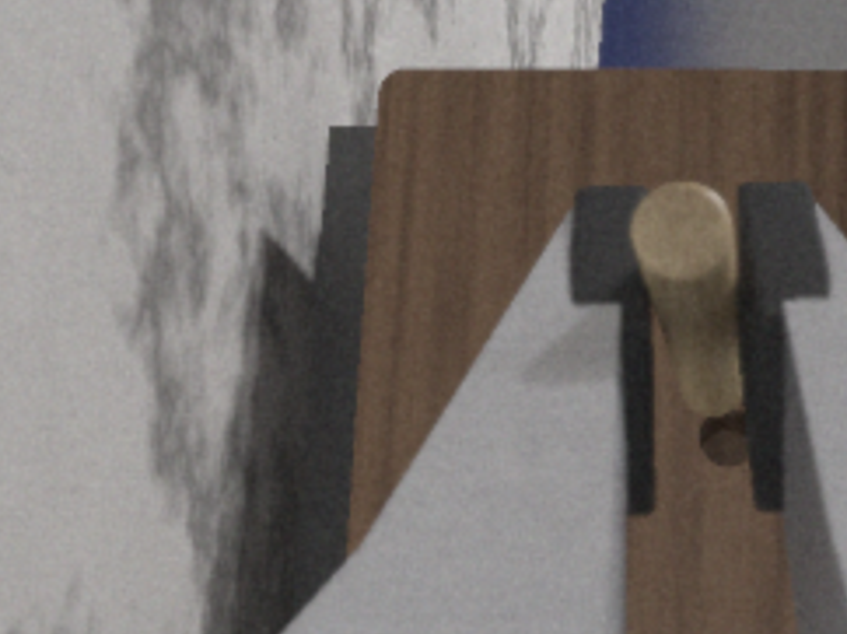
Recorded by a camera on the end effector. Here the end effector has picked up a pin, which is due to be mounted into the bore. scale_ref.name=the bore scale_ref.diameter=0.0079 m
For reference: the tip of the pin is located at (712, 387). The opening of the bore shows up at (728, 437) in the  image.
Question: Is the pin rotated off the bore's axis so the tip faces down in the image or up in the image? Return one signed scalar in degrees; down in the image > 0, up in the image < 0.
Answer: -3
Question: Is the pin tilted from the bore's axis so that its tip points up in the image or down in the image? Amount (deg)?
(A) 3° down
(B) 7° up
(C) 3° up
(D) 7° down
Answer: C
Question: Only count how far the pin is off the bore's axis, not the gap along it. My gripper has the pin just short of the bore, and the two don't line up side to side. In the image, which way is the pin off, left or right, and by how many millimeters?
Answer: Left, 2 mm
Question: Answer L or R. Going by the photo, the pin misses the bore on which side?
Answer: L
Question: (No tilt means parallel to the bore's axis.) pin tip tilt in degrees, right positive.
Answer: 2
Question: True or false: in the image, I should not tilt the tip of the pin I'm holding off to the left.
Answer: False
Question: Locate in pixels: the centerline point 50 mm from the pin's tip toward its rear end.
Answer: (694, 292)
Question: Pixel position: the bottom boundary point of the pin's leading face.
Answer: (712, 413)
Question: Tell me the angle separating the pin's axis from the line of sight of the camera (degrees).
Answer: 9°
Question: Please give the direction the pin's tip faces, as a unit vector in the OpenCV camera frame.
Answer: [0.07, 0.20, 0.98]
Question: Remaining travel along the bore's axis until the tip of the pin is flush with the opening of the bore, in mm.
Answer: Can't tell exactly from nearly end-on: about 25 to 46 mm. A side view would help.
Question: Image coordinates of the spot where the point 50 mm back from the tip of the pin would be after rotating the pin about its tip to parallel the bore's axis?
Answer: (710, 262)
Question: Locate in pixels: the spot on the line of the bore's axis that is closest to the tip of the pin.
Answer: (730, 390)
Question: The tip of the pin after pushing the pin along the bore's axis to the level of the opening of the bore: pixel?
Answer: (712, 434)
